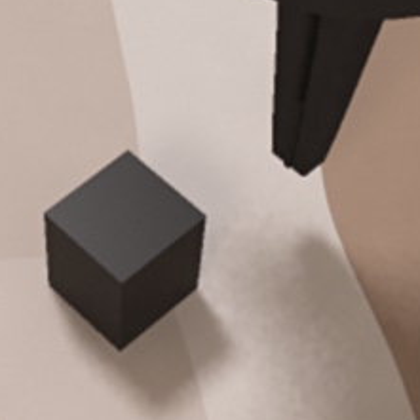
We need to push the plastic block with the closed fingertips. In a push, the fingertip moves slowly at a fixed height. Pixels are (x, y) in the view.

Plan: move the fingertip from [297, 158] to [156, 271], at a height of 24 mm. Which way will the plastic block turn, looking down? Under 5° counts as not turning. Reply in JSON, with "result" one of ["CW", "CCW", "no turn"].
{"result": "CW"}
